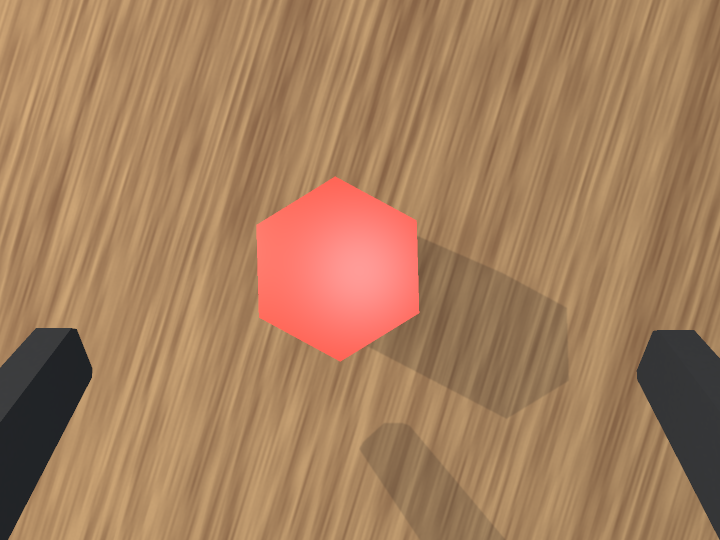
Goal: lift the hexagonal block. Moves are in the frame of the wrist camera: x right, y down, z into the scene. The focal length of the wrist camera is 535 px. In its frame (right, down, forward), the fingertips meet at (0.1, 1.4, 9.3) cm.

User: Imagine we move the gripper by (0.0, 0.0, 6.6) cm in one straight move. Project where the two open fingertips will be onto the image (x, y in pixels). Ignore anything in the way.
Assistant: (200, 316) and (527, 317)

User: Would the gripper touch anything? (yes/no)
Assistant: yes
